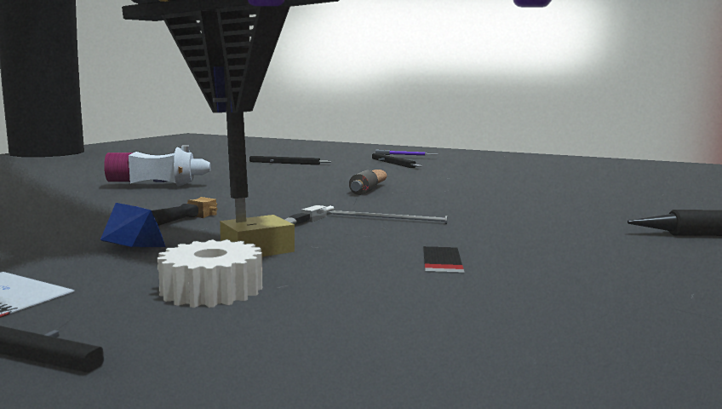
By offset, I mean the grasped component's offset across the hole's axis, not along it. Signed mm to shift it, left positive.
-5.1 mm

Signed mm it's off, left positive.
5.1 mm

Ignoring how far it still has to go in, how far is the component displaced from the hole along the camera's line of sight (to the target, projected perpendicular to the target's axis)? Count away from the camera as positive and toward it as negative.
+3.7 mm
